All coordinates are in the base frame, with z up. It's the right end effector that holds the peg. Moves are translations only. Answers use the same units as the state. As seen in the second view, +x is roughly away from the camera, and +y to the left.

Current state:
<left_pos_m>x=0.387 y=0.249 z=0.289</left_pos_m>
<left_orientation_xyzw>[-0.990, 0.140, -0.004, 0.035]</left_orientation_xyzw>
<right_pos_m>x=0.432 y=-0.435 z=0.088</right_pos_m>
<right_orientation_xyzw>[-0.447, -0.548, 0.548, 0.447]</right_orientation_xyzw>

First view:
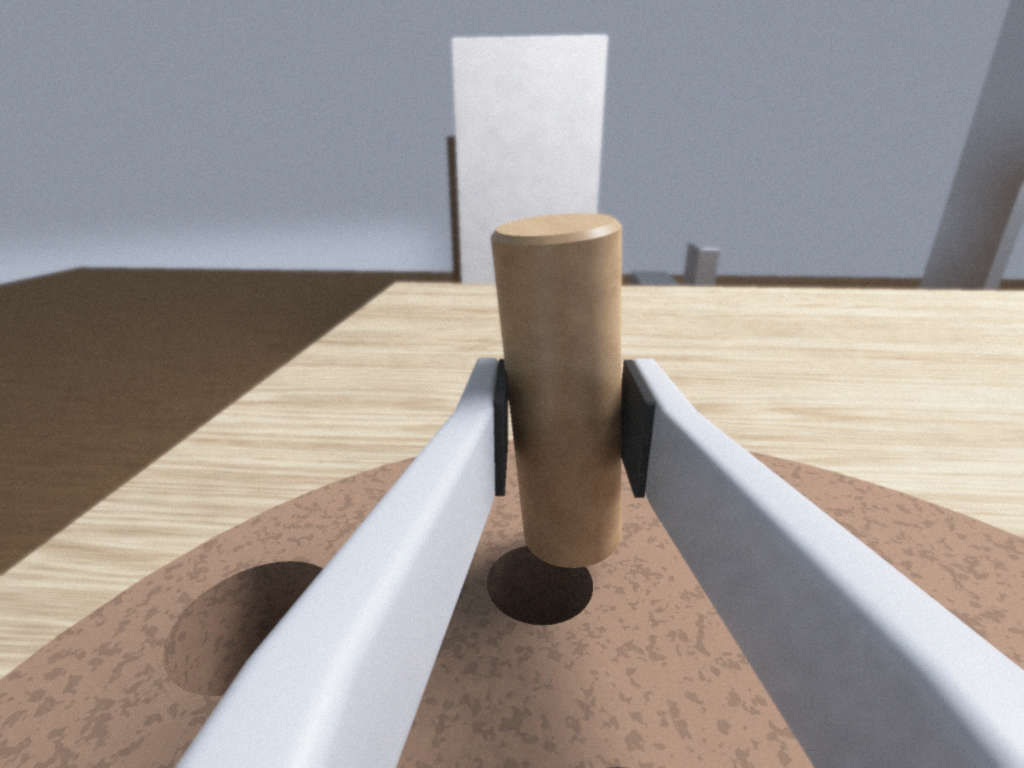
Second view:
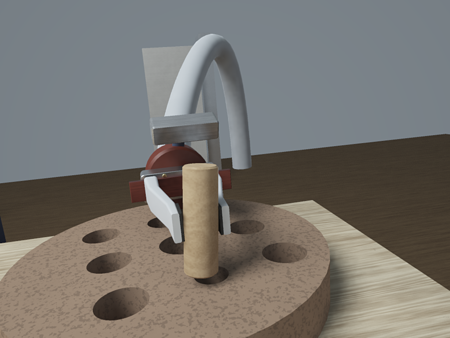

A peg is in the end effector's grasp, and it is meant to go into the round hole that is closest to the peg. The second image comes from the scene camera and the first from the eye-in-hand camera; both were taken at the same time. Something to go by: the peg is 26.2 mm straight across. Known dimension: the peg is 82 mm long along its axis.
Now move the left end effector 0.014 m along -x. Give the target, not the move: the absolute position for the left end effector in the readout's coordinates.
x=0.373 y=0.249 z=0.289
